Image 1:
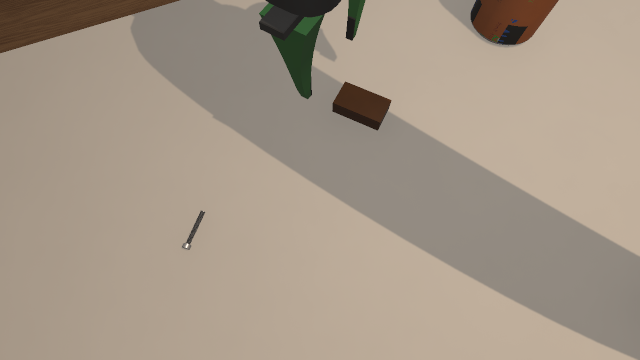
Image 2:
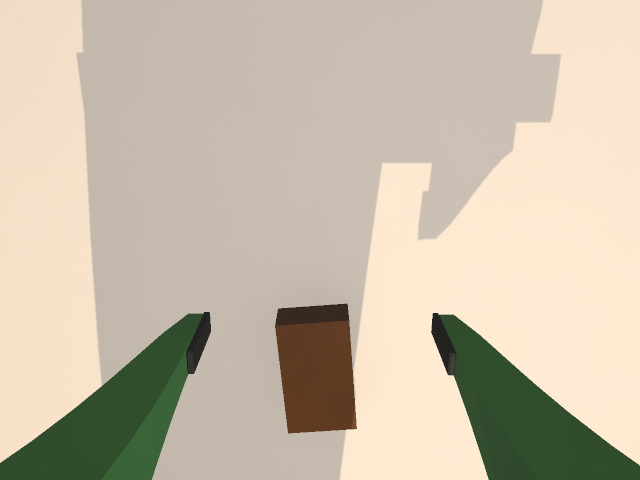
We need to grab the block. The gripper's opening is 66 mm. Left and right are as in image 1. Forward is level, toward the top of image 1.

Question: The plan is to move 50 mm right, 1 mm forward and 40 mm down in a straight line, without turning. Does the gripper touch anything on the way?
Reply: Yes
